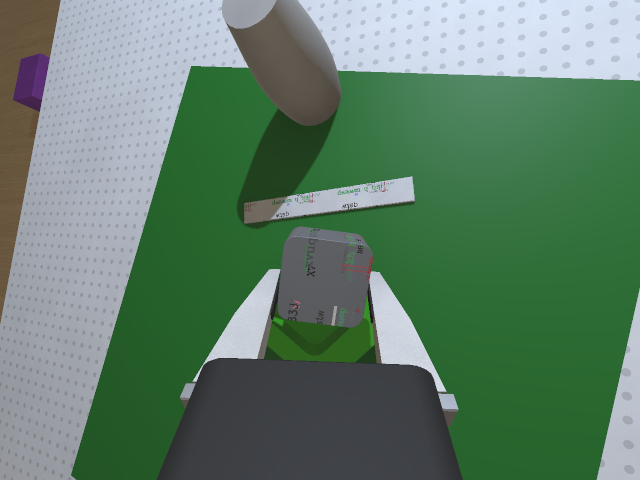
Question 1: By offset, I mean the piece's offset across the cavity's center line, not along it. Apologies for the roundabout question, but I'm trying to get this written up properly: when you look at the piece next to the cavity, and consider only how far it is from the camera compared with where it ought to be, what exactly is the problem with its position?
It's too close to the camera

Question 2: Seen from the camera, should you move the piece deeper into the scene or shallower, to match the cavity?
Deeper

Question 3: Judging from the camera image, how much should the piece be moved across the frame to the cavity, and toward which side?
5.0 mm toward the left

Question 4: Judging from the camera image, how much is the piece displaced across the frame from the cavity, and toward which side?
5.0 mm toward the right

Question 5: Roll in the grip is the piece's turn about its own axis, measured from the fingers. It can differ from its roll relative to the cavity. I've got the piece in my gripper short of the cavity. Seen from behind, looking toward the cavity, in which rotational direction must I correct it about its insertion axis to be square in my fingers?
Counter-clockwise

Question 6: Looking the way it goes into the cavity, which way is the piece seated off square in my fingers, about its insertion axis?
Clockwise
